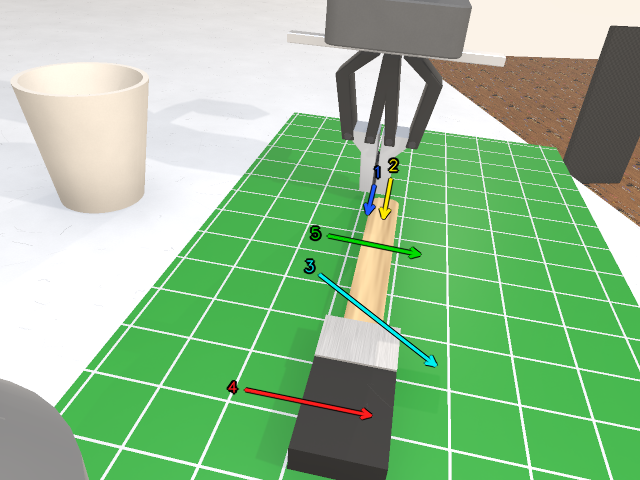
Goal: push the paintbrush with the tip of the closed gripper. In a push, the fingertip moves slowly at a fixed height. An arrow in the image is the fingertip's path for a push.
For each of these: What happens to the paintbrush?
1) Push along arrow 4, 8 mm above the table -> It slides, and turns counterclockwise by about 20° (seen from above).
